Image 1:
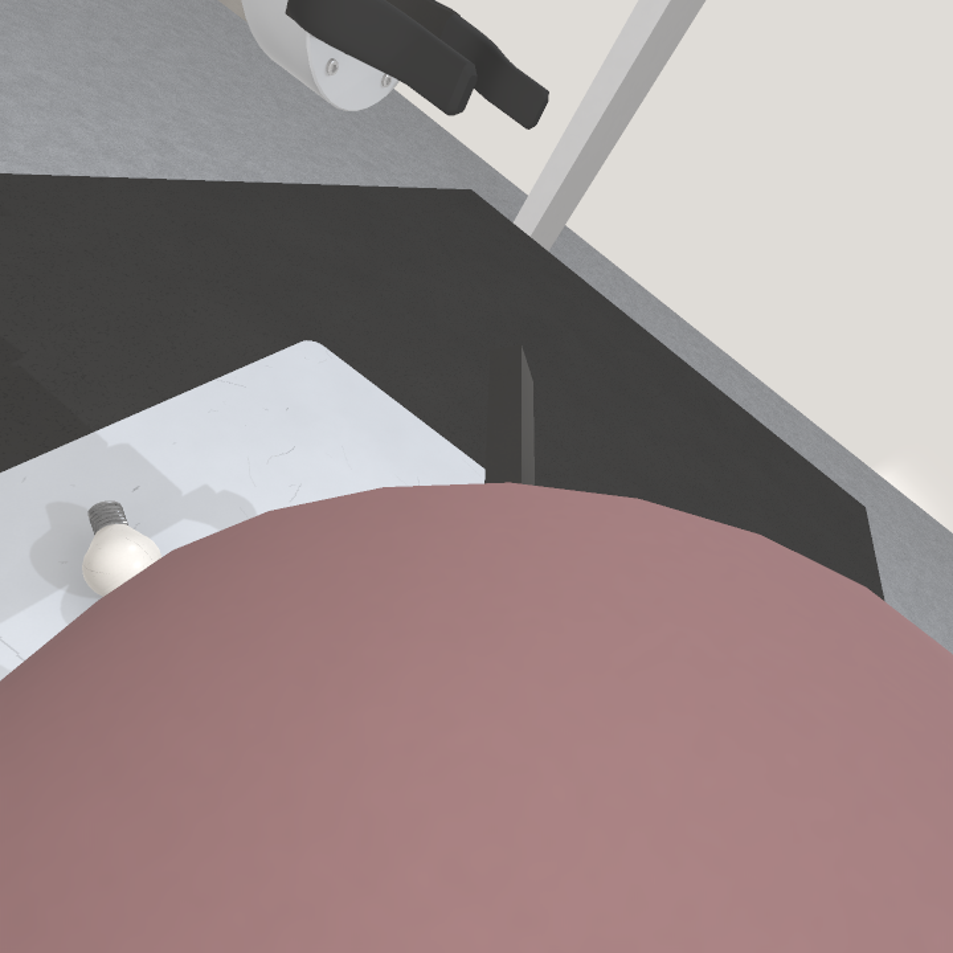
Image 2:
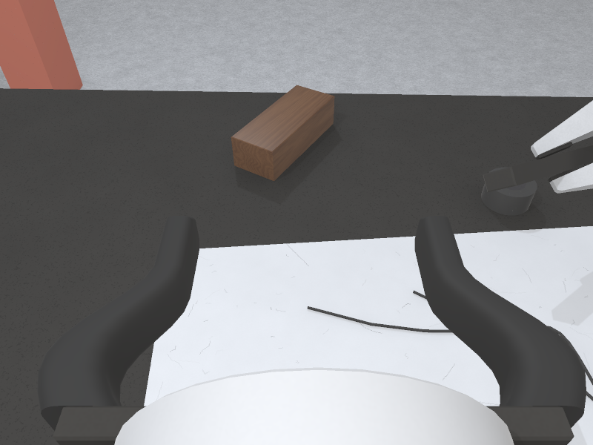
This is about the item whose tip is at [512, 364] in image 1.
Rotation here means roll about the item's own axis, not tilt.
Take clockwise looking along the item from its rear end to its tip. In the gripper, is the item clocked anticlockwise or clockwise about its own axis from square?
anticlockwise
